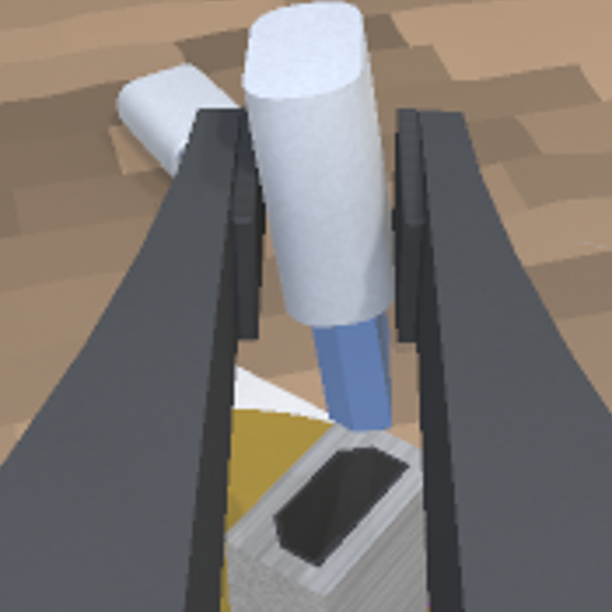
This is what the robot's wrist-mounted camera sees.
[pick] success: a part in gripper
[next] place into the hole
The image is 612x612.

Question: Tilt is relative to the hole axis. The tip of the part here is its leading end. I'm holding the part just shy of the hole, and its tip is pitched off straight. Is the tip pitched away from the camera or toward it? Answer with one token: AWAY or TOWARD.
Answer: TOWARD
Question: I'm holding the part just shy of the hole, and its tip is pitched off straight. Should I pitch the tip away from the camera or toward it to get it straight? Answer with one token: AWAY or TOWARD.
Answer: AWAY
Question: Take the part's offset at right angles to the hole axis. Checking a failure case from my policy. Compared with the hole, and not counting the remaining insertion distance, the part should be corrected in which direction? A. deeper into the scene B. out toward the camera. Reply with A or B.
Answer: B
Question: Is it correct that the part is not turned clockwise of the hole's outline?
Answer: Yes
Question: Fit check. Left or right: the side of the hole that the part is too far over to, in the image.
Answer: Right
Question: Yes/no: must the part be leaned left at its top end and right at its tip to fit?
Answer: no
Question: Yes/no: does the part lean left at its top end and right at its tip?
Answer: yes
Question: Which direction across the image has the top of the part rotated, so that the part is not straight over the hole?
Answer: Left
